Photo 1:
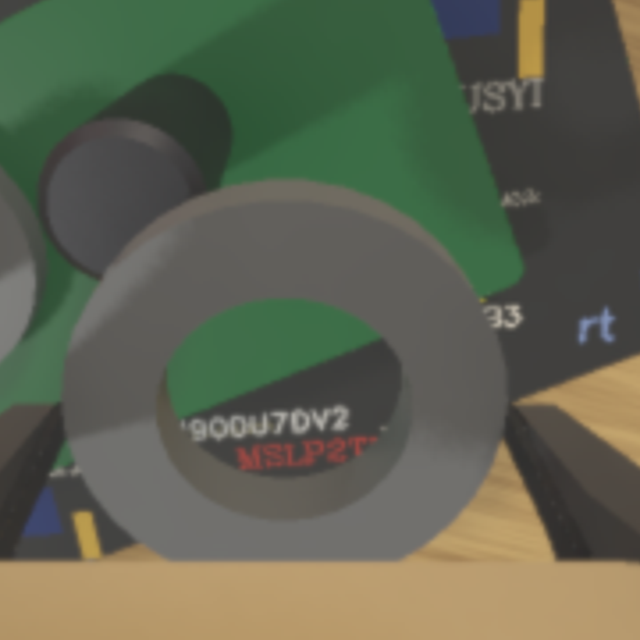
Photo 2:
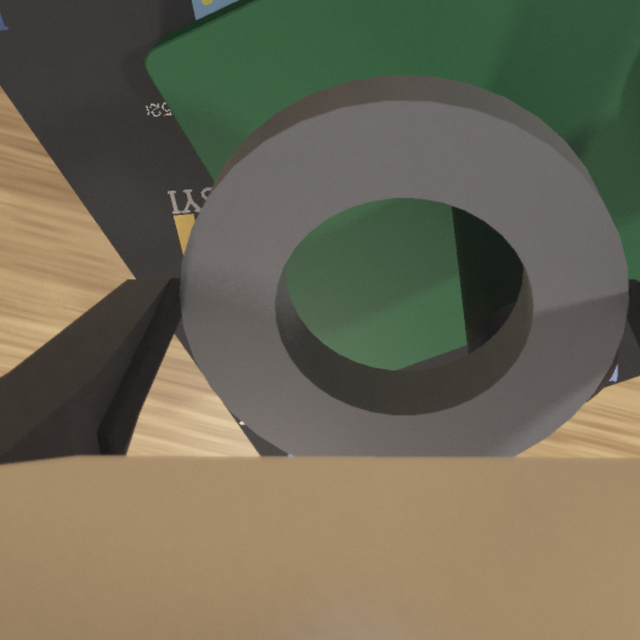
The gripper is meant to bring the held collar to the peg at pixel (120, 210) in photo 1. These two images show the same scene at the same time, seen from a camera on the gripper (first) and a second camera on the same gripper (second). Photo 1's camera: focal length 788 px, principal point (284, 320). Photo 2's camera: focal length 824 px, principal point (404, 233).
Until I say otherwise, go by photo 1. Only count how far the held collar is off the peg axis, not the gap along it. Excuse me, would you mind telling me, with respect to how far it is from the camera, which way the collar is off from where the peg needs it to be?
Too far from the camera
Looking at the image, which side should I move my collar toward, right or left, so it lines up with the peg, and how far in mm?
Left, 27.8 mm
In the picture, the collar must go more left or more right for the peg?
More left
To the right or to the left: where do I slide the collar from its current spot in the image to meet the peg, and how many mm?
To the left, 27.8 mm
